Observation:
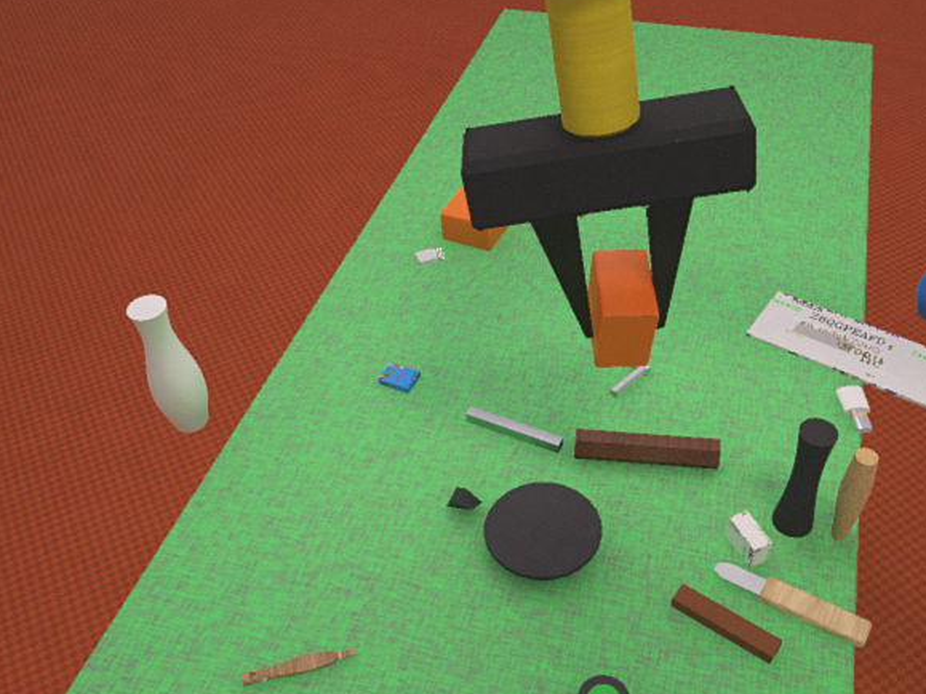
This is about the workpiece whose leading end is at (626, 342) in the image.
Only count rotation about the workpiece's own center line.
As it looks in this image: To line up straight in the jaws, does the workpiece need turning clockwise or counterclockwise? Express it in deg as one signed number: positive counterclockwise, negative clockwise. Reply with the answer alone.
10
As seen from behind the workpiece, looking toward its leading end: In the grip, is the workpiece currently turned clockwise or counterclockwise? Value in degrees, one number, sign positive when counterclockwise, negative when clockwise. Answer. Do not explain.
10
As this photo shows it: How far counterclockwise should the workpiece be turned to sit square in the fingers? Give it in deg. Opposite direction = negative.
10
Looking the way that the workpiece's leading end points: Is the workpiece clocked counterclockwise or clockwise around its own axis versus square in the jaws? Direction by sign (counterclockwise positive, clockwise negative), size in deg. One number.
10
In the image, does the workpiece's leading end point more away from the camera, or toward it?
Toward
